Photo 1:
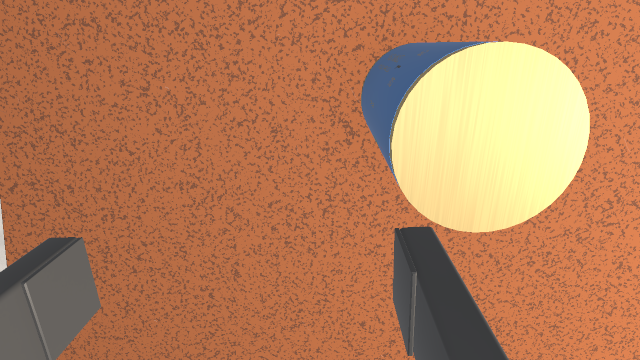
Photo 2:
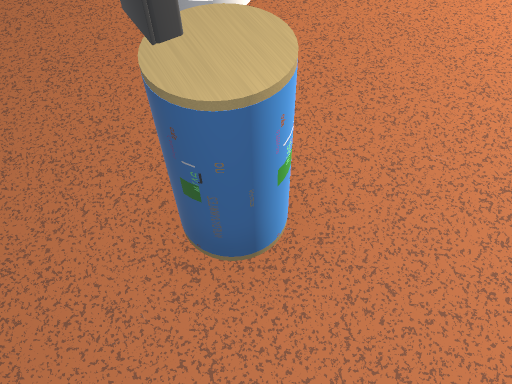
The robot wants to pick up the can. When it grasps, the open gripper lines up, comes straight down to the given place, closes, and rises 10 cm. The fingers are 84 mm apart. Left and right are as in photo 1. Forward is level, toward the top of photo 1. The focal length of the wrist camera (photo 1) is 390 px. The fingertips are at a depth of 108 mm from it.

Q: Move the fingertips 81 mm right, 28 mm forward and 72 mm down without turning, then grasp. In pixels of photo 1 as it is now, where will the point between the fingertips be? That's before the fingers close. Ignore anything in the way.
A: (461, 120)

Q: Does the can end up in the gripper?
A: Yes.

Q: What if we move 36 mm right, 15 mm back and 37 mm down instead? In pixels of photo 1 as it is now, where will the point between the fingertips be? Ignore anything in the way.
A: (357, 250)

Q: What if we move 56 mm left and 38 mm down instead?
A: (111, 211)

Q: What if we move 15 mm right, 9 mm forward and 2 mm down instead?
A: (294, 234)
